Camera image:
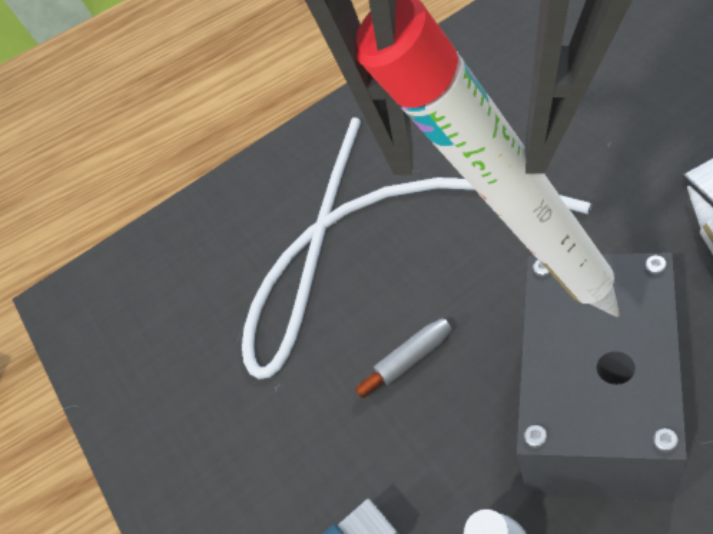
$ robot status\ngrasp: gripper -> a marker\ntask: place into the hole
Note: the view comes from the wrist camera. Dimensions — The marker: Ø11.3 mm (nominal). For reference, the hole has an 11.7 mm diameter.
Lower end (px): [617, 314]
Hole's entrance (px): [615, 367]
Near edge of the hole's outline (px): [614, 384]
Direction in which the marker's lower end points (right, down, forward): [0.48, 0.32, 0.82]
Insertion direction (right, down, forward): [0.18, 0.51, 0.84]
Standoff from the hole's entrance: 35.2 mm
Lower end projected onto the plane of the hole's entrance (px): [614, 376]
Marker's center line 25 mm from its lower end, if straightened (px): [620, 257]

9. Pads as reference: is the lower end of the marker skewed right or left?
Right

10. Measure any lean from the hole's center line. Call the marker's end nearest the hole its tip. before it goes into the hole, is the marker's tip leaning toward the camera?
no

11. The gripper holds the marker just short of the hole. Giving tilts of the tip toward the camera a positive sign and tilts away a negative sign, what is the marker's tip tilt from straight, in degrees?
-11.8°

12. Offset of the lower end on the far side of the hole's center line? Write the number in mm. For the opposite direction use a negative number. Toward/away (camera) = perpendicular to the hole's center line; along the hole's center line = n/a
-2.9

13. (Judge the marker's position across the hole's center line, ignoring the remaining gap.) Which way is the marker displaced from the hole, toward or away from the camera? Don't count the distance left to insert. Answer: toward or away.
toward

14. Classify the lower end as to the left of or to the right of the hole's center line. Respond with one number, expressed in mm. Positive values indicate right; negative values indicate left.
-0.3

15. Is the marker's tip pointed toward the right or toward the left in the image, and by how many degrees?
Toward the right, 16.7°

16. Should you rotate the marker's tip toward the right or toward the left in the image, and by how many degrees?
Toward the left, 16.7°
